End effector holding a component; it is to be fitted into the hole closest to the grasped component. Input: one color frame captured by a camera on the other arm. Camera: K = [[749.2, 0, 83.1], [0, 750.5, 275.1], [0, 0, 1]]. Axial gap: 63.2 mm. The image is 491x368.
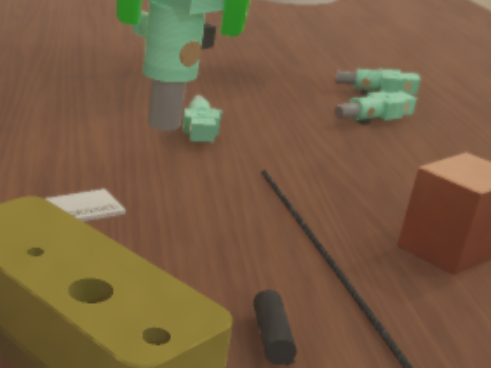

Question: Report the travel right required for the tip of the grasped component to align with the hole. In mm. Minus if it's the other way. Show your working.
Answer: Leading end at [163, 124], hole at [156, 336]
Gap along the axis ≈ 63.2 mm
Pushed straight in, it lands at [146, 335]
Its miss has a component of 9.2 px left
Scale that way ≈ 3.51 px/mm
Offset = 9.2 / 3.51 = 2.6 mm
Final answer: +2.6

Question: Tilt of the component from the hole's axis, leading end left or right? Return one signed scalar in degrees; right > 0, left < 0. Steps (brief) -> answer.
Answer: Leading end at [163, 124]
20 mm back along its center line: [173, 41]
If it were straight, that would be at [170, 40]
The difference has a component of 3.1 px right
At about 4.41 px/mm, that's 3.1 / 4.41 = 0.7 mm
Its top leans asin(0.7 / 20) = 2° that way, so its leading end points left
Final answer: -2

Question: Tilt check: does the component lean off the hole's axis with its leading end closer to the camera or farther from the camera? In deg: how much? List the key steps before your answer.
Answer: Leading end at [163, 124]
20 mm back along its center line: [173, 41]
If it were straight, that would be at [170, 40]
The difference has a component of 0.4 px closer to the camera
At about 1.15 px/mm, that's 0.4 / 1.15 = 0.3 mm
Its top leans asin(0.3 / 20) = 1° that way, so its leading end points farther from the camera
Final answer: farther, 1°

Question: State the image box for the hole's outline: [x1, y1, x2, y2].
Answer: [141, 327, 170, 344]

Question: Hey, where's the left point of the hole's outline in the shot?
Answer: [141, 334]

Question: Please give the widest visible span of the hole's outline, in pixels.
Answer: 29 px

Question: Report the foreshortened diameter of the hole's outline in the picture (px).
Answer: 17 px

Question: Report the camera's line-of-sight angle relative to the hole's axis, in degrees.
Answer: 54°

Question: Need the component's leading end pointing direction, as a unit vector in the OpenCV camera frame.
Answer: [-0.05, 0.84, 0.55]
